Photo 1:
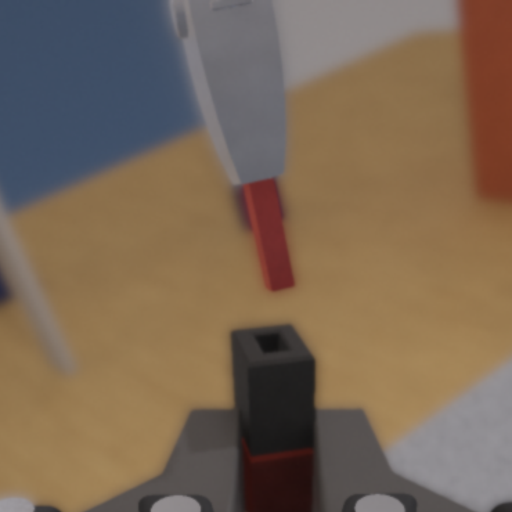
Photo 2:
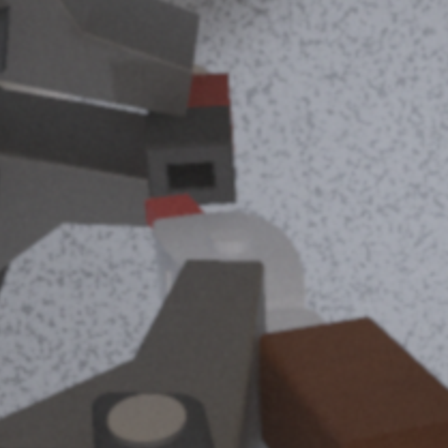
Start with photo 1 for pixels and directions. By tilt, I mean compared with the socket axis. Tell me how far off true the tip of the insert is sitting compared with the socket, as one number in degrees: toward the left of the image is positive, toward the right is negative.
-11°
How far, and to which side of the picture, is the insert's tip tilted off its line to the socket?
11° to the right
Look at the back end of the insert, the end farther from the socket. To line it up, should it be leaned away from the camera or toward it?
Toward it
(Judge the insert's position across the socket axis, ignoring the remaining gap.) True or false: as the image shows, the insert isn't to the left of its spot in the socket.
True
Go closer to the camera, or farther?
Farther.
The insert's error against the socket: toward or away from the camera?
Toward
